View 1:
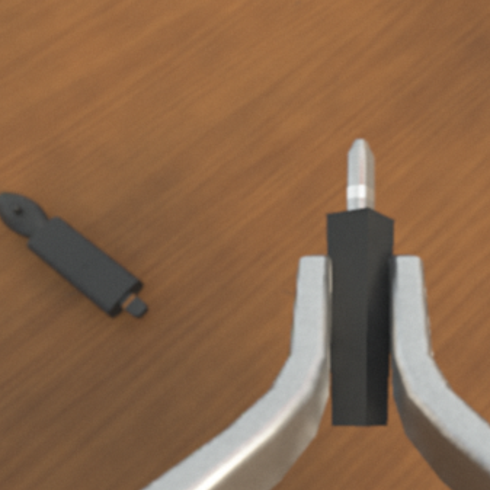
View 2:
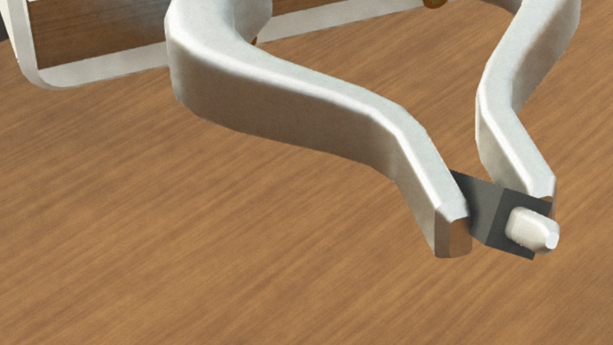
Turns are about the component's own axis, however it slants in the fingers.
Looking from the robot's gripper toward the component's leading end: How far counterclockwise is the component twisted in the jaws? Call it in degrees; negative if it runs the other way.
31
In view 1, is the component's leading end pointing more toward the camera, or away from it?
Away
